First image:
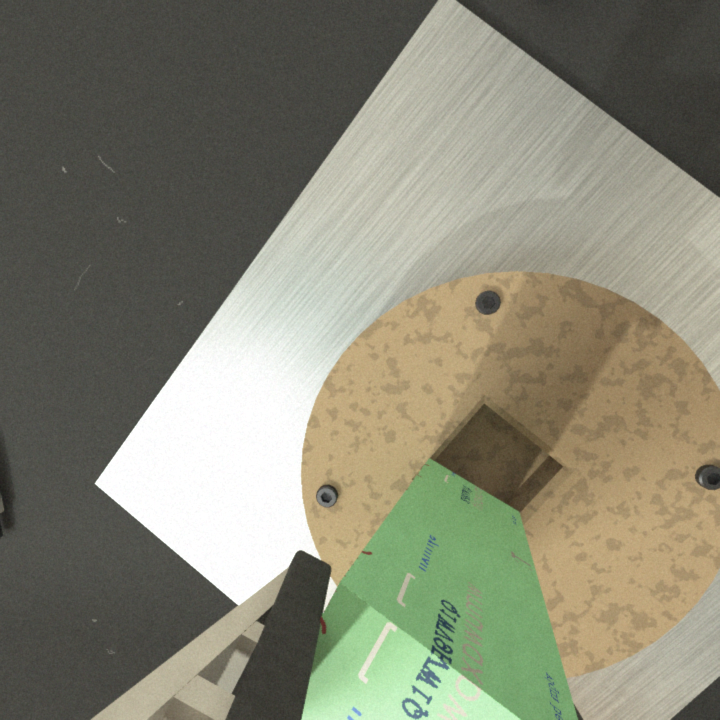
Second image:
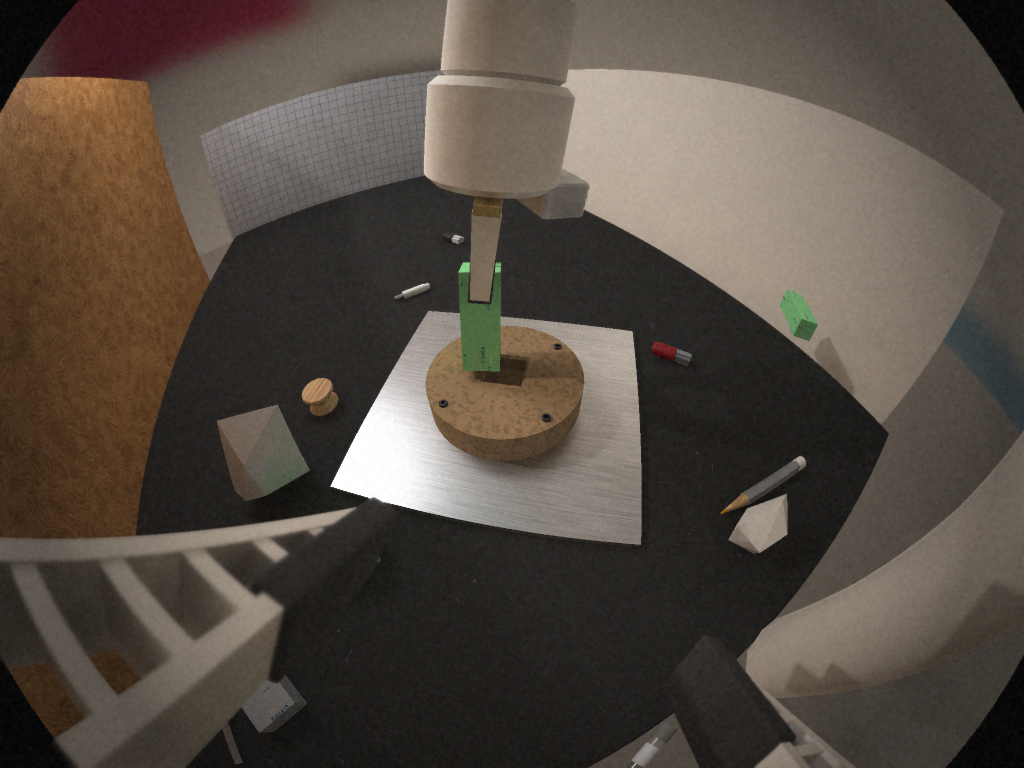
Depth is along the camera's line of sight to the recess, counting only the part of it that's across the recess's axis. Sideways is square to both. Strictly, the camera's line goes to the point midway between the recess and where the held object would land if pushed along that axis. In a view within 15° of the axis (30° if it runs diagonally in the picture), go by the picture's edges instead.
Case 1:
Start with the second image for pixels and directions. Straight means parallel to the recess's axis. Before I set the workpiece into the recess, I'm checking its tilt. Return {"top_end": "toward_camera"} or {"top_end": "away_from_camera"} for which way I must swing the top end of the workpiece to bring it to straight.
{"top_end": "toward_camera"}
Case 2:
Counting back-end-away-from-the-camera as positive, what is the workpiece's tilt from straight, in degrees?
13 degrees
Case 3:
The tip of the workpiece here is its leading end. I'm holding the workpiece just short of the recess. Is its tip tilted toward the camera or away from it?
Toward the camera.
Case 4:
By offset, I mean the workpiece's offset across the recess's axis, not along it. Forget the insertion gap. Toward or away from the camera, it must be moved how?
Toward the camera
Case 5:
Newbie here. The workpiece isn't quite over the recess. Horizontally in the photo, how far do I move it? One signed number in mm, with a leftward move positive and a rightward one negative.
-17 mm
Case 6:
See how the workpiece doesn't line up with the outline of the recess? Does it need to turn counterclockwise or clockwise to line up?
clockwise
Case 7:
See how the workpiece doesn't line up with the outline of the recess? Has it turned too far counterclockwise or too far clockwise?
counterclockwise
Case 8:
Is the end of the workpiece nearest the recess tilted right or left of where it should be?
left
